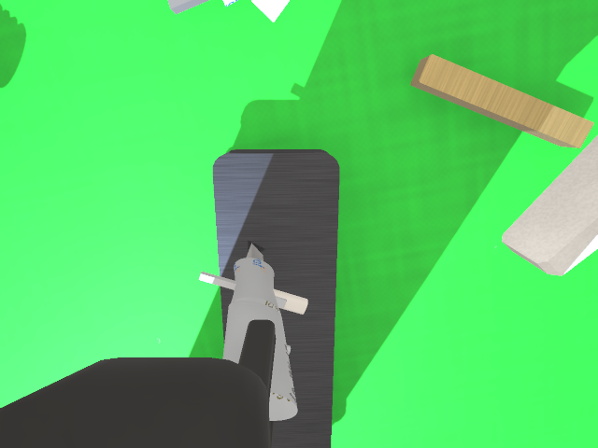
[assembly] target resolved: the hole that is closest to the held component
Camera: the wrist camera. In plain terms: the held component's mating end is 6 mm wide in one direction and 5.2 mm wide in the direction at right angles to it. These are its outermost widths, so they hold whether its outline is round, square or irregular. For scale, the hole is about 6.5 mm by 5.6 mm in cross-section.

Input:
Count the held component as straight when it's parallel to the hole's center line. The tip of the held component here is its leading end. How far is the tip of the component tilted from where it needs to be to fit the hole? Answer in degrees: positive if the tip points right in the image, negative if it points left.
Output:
-6°
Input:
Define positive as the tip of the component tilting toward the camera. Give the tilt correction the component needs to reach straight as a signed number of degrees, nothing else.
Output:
2
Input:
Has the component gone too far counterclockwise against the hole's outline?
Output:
No
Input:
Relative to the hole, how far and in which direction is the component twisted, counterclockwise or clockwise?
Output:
It's twisted 22° clockwise.
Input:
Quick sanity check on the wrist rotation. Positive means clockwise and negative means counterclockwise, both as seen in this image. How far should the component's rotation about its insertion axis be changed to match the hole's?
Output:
-22°
